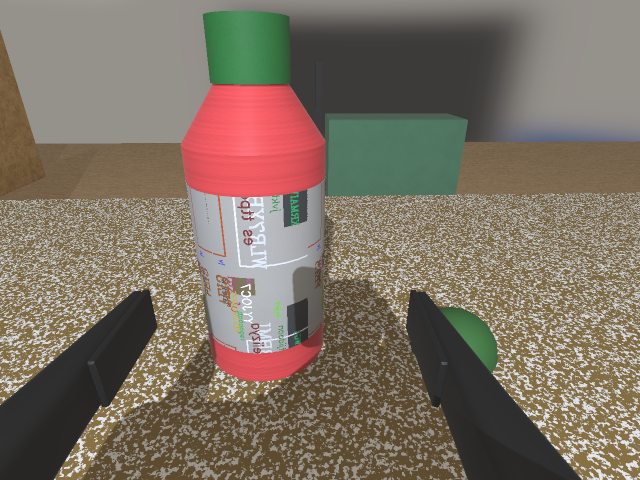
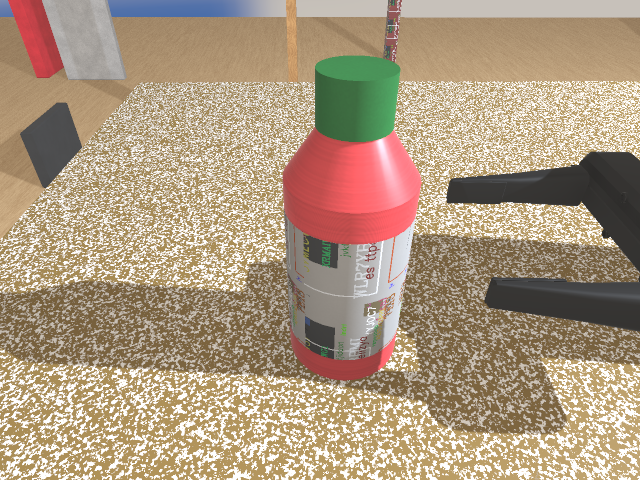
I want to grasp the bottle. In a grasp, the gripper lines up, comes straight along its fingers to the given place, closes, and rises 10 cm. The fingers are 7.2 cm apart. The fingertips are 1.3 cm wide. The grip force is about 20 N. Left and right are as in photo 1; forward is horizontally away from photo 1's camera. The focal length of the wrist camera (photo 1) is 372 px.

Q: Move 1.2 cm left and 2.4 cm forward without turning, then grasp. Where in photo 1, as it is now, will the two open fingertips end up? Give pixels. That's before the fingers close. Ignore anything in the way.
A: (145, 267) and (356, 268)

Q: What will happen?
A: The fingers miss it, and close on air.

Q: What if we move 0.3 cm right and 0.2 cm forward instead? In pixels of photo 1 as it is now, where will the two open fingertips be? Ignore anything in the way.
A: (169, 303) and (417, 303)

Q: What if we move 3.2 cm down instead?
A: (172, 391) and (397, 391)
